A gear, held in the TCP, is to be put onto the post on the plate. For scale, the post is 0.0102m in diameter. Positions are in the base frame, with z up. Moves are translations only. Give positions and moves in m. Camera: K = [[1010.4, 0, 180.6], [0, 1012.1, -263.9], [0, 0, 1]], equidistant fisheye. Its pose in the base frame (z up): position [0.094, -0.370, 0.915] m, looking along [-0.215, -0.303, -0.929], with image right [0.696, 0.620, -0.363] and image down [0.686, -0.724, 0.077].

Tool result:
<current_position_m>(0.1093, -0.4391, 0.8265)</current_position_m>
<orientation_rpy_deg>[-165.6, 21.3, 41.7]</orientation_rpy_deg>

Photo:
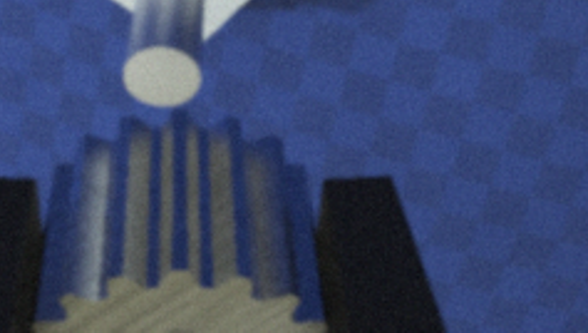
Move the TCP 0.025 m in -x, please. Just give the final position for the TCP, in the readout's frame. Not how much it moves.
(0.0843, -0.4391, 0.8265)

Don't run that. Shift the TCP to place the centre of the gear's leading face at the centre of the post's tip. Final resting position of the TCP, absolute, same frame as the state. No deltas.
(0.0976, -0.4421, 0.8055)
